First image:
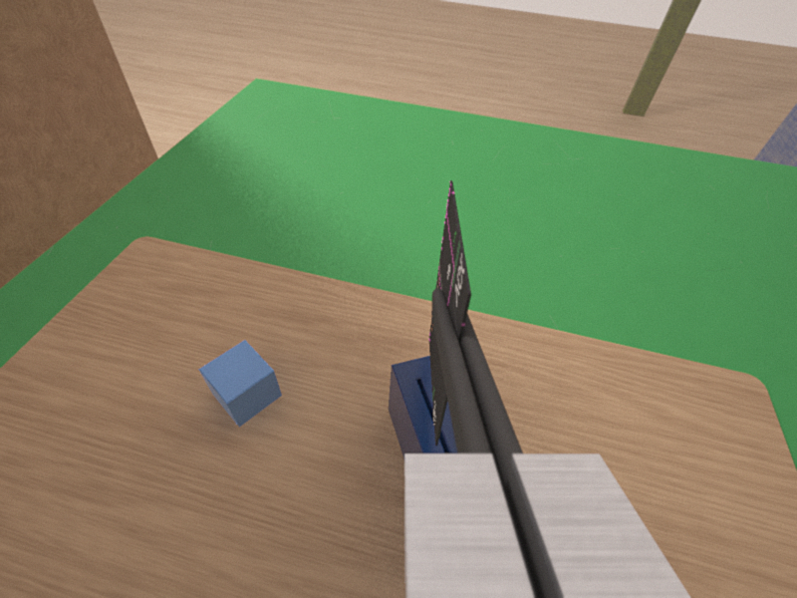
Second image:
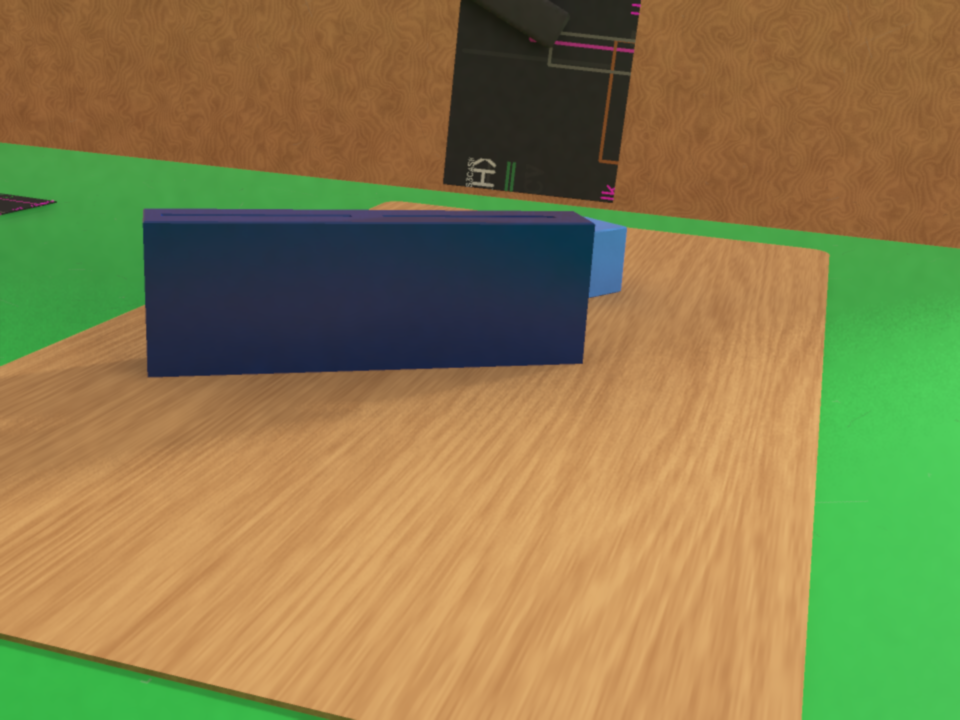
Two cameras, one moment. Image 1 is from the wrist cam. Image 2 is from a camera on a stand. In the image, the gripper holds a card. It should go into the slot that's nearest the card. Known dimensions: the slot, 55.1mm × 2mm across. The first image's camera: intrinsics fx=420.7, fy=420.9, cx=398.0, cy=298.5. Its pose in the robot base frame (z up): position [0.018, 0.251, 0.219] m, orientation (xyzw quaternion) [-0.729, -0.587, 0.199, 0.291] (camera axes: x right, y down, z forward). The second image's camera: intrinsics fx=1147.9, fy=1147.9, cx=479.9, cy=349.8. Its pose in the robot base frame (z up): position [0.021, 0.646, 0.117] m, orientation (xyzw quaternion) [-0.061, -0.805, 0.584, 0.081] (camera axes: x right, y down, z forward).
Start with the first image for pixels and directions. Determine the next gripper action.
Swing the card's back end 2° closer to the camera, pivoting on its bottom. Twist it 18° counterclockwise, as seen from its back end. Shift the card 8.0 mm right and 15.9 mm closer to the camera. Then guide it straight in.
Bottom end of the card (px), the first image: (432, 387)
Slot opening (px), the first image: (440, 432)
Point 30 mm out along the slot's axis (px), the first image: (450, 399)
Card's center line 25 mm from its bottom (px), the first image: (438, 353)
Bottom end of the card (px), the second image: (527, 193)
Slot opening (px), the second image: (470, 216)
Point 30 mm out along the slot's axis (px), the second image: (476, 120)
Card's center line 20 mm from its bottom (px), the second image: (535, 129)
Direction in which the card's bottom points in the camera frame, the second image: [-0.11, 0.95, 0.29]
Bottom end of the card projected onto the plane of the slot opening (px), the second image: (525, 218)
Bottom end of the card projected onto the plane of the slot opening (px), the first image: (430, 395)
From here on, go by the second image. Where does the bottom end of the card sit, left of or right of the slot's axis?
Right
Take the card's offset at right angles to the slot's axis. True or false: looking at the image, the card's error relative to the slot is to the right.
True
